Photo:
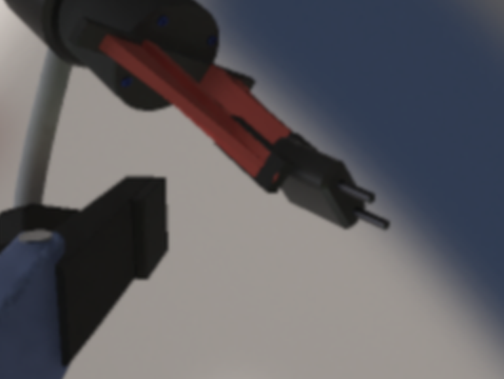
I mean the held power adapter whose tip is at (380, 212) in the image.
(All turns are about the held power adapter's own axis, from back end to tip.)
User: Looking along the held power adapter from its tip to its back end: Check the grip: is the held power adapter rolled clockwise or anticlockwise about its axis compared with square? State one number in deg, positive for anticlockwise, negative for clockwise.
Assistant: -29
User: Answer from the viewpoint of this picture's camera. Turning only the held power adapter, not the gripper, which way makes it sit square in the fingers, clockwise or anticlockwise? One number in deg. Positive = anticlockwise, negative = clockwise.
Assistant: 29
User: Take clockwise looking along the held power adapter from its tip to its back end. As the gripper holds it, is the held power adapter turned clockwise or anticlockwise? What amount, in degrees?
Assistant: 29° clockwise
